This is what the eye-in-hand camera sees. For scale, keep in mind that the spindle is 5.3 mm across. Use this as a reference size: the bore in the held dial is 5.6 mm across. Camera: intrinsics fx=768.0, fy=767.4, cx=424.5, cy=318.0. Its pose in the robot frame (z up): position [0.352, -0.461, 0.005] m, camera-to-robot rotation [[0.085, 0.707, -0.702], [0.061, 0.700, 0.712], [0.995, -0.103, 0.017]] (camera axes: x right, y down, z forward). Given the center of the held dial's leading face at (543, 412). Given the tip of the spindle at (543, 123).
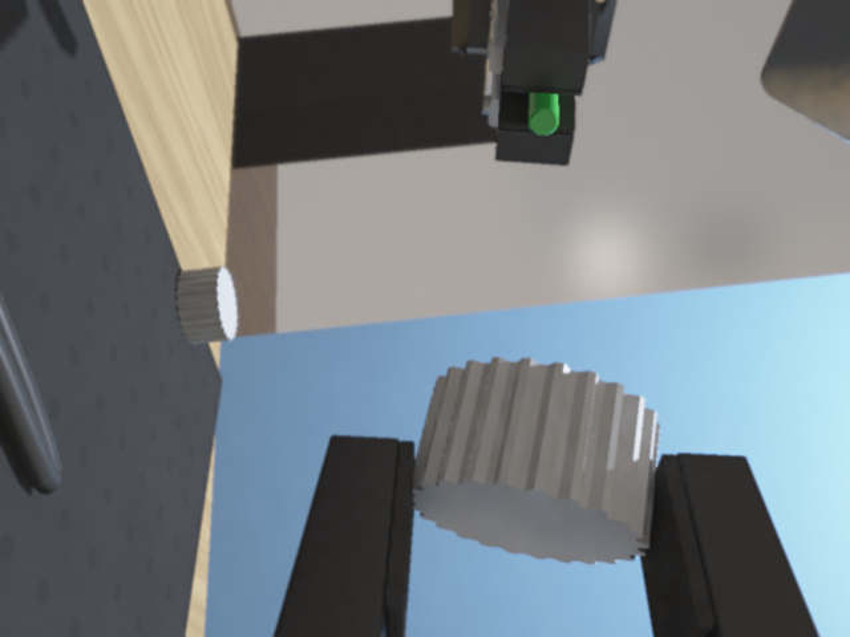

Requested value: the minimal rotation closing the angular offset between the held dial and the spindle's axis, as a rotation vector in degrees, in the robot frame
[-3, -9, -14]
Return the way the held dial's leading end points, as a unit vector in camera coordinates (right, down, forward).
[0.23, -0.85, 0.48]
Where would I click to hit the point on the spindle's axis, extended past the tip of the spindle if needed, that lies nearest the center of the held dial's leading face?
(544, 404)
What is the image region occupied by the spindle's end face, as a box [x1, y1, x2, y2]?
[528, 110, 558, 136]
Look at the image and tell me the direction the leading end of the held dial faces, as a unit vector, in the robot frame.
[-0.91, -0.24, 0.33]
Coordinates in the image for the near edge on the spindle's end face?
(543, 110)
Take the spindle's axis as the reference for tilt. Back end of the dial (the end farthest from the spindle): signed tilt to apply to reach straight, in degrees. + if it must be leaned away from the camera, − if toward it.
-13.5°
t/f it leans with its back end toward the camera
false
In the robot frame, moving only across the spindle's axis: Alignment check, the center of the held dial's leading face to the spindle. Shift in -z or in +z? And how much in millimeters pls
0.0 mm
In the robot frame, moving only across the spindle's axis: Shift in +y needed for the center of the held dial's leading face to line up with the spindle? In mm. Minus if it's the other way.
-1.6
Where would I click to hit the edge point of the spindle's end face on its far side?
(543, 136)
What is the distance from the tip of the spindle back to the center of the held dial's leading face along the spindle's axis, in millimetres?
63.5
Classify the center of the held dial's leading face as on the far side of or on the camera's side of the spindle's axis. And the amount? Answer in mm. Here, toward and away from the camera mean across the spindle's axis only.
1.6 mm to the far side
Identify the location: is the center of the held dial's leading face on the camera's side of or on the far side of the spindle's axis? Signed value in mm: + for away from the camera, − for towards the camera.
1.6
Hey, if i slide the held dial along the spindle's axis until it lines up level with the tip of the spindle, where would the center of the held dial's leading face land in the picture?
(542, 131)
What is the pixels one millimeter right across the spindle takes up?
5.7
